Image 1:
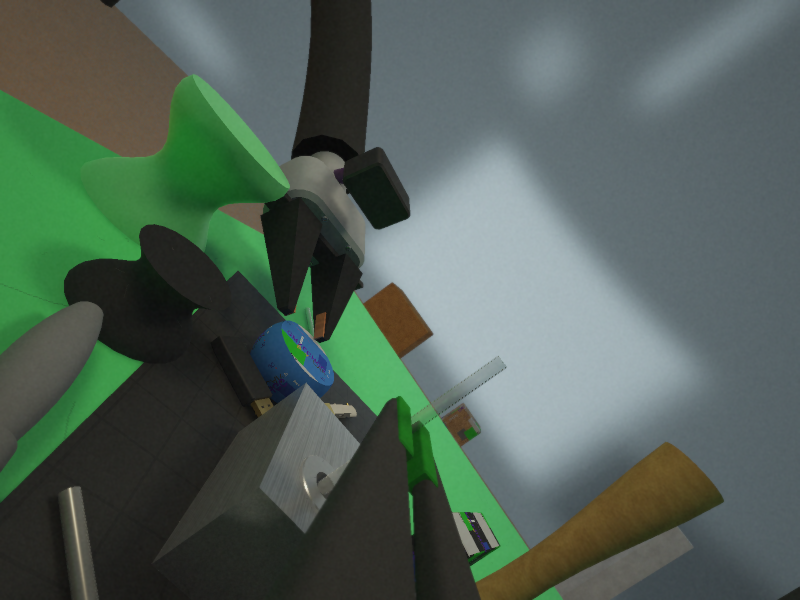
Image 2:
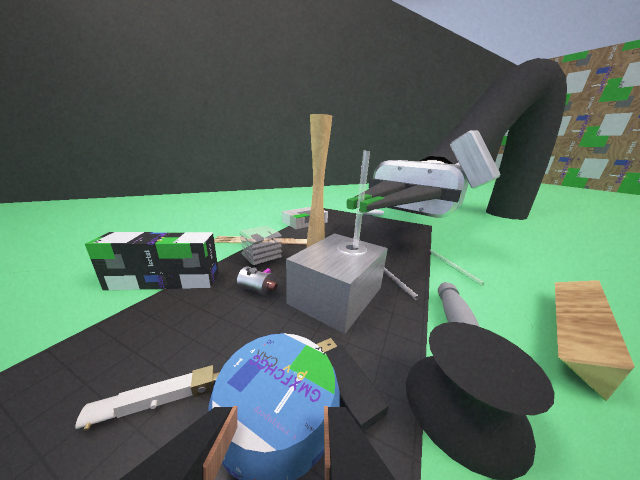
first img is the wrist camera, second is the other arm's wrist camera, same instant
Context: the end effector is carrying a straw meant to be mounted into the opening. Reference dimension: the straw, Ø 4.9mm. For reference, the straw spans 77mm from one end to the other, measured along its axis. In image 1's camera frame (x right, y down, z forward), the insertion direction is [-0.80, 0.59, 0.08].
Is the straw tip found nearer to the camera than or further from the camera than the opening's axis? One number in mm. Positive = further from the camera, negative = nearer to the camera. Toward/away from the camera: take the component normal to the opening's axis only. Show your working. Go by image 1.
Image 1: tip at (322, 488), opening at (326, 486)
Image 2: tip at (355, 246), opening at (352, 247)
Let g be the gap along the axis, d the offset away from image 1's camera, and s the offset downward in image 1
s ≈ -0.3 mm
In image 1 it looks -1.4 mm out along the axis: 0.88 g + 0.47 d = -1.4
In image 2 it looks 2.9 mm across the axis (right is positive): -0.79 d - 0.61 s = 2.9
Solving: g = 0.2 mm, d = -3.4 mm
Answer: -3.4
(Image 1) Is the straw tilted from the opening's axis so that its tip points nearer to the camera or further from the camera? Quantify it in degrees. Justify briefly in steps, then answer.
If it were straight, the straw would be seen about 61° from end-on
It's seen about 61° from end-on
Its back end leans 61 - 61 = 0°
Answer: 0 deg
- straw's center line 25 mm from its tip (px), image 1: (378, 448)
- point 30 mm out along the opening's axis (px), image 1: (392, 439)
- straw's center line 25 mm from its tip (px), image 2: (358, 219)
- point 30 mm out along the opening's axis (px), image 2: (355, 213)
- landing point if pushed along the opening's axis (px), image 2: (355, 247)
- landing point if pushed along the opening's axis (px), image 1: (321, 488)
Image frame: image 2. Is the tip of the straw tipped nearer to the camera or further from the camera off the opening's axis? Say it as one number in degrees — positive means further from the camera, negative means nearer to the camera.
0
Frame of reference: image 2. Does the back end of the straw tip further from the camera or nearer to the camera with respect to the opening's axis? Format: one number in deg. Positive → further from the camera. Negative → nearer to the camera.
0
